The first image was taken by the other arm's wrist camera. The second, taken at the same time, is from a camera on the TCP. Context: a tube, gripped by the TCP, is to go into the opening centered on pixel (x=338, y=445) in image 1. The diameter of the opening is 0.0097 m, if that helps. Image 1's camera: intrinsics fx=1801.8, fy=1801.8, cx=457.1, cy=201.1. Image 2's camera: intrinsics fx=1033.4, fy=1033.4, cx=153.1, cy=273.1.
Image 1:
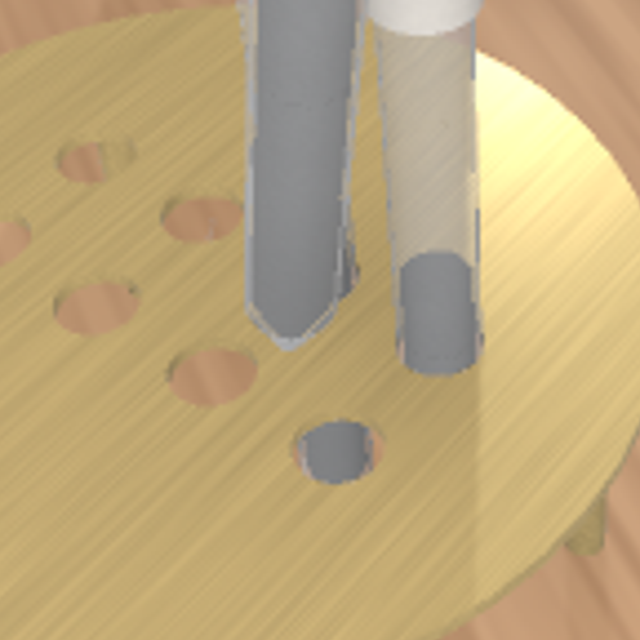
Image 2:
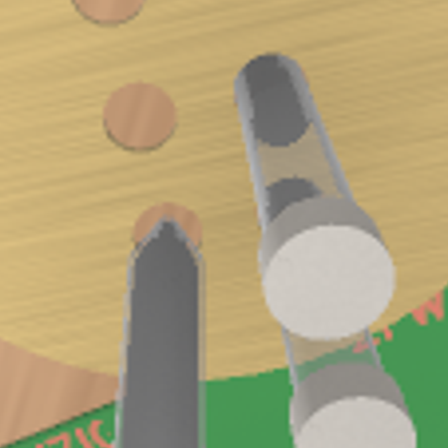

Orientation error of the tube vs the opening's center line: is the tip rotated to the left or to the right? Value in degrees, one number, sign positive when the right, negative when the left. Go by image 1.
-6
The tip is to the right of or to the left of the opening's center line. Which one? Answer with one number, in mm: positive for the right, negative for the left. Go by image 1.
-3.6
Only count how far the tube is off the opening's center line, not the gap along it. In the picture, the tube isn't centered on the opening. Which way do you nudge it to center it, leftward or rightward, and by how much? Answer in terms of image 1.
Rightward, 3.6 mm
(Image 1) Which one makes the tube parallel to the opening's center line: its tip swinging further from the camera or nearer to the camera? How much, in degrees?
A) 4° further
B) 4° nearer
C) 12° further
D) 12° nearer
D
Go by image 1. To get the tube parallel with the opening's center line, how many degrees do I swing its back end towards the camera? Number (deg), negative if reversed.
-12
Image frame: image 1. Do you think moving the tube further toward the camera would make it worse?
No
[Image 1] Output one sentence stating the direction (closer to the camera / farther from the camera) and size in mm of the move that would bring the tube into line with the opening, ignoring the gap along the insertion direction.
Move it 5.6 mm closer to the camera.
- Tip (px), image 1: (288, 341)
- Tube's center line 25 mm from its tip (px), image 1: (296, 197)
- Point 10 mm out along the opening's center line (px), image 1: (330, 381)
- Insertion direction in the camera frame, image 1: [0.02, 0.72, 0.69]
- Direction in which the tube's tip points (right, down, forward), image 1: [-0.11, 0.57, 0.81]
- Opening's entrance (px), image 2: (167, 235)
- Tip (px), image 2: (167, 223)
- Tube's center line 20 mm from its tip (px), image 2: (163, 335)
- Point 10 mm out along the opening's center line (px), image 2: (168, 268)
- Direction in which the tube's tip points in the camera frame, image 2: [0.03, -0.66, 0.75]
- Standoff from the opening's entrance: 10.5 mm
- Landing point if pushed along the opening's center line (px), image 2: (167, 190)
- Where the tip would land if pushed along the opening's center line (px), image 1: (297, 408)
